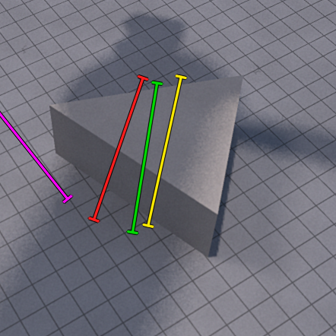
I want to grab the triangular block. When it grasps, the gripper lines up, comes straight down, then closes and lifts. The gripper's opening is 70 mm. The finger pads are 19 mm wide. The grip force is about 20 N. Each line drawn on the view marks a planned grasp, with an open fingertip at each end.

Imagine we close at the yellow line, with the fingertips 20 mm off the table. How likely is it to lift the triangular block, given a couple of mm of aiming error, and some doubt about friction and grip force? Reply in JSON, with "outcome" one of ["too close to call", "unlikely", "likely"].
{"outcome": "likely"}
